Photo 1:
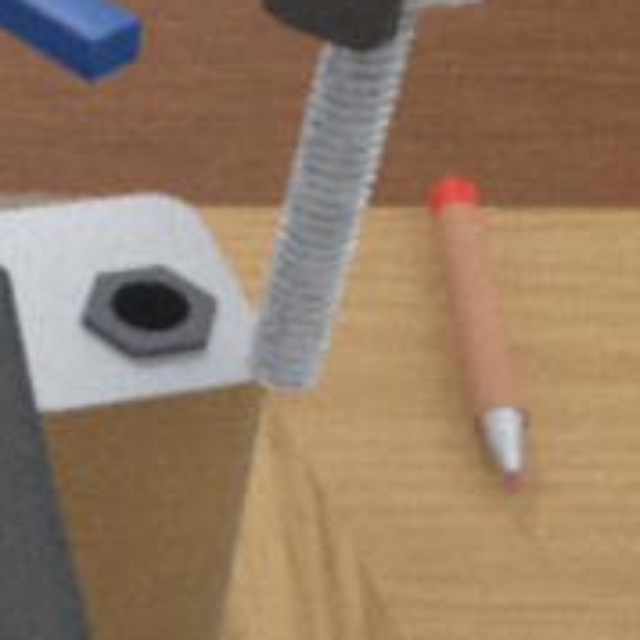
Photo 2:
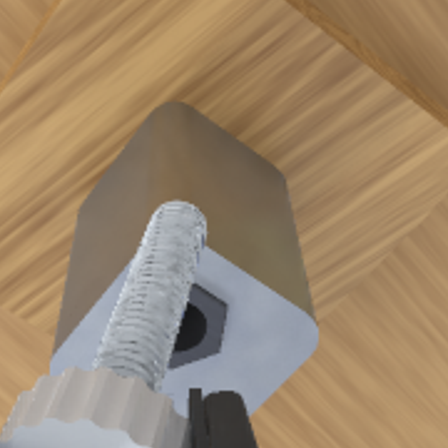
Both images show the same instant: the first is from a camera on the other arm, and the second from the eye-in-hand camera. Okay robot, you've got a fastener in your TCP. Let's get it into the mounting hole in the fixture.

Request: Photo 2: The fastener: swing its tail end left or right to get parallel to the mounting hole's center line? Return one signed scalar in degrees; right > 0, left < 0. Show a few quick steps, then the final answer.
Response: Tip at (179, 225)
50 mm back along its center line: (129, 368)
If it were straight, that would be at (179, 366)
The difference has a component of 50.5 px left
At about 6.15 px/mm, that's 50.5 / 6.15 = 8.2 mm
Its tail end leans asin(8.2 / 50) = 9° that way, so its tip points right
Final answer: 9

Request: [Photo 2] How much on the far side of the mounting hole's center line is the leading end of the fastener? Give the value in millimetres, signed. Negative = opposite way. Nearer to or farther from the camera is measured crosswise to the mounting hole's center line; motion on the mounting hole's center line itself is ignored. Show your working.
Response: Photo 2: tip at (179, 225), mounting hole at (176, 326)
Photo 1: tip at (281, 371), mounting hole at (150, 305)
Let g be the gap along the axis, d the offset away from photo 2's camera, and s the offset to the right in photo 2
s ≈ 0.6 mm
In photo 2 it looks -20.6 mm out along the axis: 0.54 g + 0.84 d = -20.6
In photo 1 it looks 21.6 mm across the axis (right is positive): -0.87 d - 0.5 s = 21.6
Solving: g = 1.0 mm, d = -25.2 mm
Final answer: -25.2
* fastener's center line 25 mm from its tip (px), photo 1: (316, 237)
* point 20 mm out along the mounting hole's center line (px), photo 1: (162, 211)
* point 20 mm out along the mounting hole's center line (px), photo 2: (176, 380)
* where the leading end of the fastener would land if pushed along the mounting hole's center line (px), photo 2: (179, 223)
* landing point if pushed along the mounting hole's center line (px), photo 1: (280, 376)
